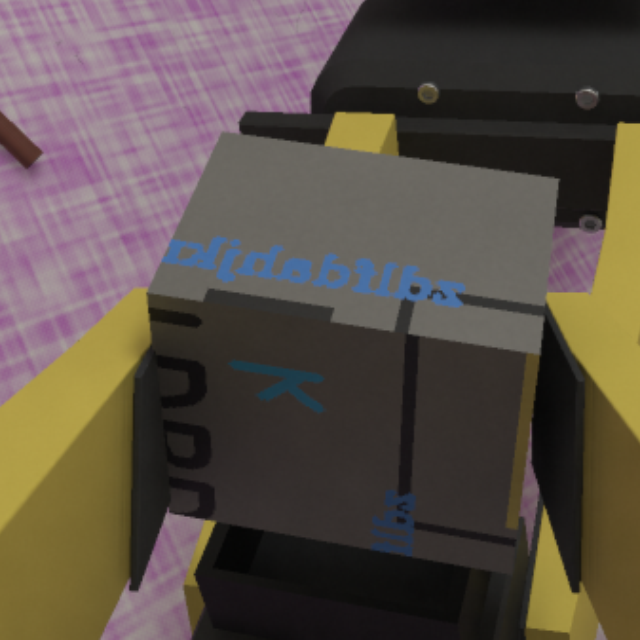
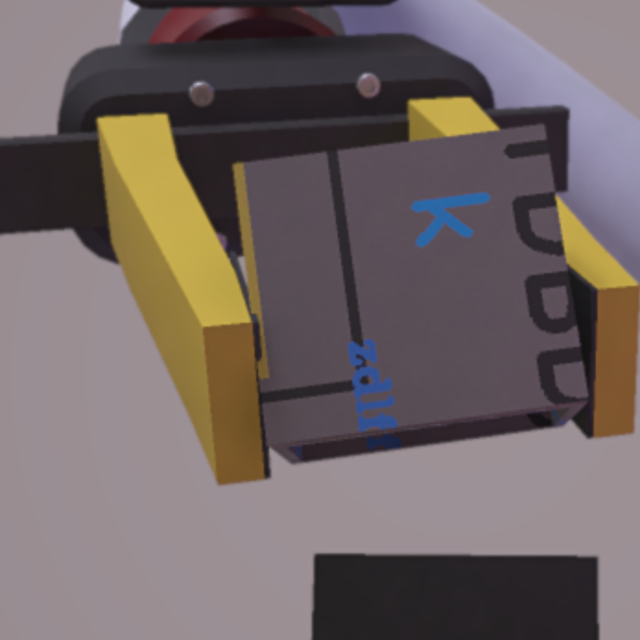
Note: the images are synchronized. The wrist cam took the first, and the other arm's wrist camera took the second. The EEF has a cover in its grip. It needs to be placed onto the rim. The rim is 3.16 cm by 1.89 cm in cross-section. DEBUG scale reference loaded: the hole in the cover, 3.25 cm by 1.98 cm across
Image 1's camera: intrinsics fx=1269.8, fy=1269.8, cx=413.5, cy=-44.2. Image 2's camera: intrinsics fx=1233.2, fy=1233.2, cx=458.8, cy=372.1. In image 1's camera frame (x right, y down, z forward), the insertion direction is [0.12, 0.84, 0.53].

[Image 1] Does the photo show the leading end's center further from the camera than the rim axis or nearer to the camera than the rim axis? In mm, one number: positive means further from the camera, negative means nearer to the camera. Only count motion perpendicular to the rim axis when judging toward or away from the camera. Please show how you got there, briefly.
Image 1: leading end at (360, 450), rim at (346, 523)
Image 2: leading end at (428, 436), rim at (460, 558)
Let g be the gap along the axis, d the offset away from image 1's camera, and s the offset to the right in image 1
s ≈ 3.5 mm
In image 1 it looks 6.7 mm out along the axis: 0.58 g + 0.82 d - 0.02 s = 6.7
In image 2 it looks 14.5 mm out along the axis: 1.0 g + 0.04 d + 0.02 s = 14.5
Solving: g = 14.5 mm, d = -2.0 mm
=> -2.0

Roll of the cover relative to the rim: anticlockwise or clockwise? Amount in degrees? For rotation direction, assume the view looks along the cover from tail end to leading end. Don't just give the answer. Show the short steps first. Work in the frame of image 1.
Across its leading end, its midline runs from (203, 423) to (522, 477)
Matched to the rim, that would run from (209, 411) to (520, 490)
So it's rolled about 5° anticlockwise
=> Anticlockwise, 5°

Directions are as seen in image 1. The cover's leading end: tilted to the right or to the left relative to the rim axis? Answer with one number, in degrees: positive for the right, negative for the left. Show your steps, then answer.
Leading end at (360, 450)
30 mm back along its center line: (364, 254)
If it were straight, that would be at (316, 257)
The difference has a component of 47.5 px to the right
At about 10.17 px/mm, that's 47.5 / 10.17 = 4.7 mm
Its tail end leans asin(4.7 / 30) = 9° that way, so its leading end points to the left
=> -9

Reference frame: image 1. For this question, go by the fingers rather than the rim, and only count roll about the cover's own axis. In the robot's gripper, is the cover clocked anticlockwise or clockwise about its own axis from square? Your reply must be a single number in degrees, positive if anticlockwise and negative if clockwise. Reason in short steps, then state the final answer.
Across its leading end, its midline runs from (203, 423) to (522, 477)
Square in the fingers, that would run from (197, 448) to (522, 451)
So it's rolled about 11° clockwise
=> -11

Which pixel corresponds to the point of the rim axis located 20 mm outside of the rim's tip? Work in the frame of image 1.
(319, 413)

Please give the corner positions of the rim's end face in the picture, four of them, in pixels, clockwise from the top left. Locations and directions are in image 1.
(251, 436), (493, 473), (457, 624), (193, 574)

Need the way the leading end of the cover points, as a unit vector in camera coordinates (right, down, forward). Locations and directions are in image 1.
[-0.04, 0.85, 0.53]

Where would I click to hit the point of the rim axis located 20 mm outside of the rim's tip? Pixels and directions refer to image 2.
(462, 391)

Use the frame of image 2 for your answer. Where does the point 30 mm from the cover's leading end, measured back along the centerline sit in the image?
(395, 198)

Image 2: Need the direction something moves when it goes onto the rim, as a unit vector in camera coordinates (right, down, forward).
[-0.01, 0.98, -0.19]

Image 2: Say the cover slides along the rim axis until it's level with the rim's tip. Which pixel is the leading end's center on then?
(427, 557)

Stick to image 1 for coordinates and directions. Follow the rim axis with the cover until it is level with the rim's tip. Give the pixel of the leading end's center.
(378, 528)
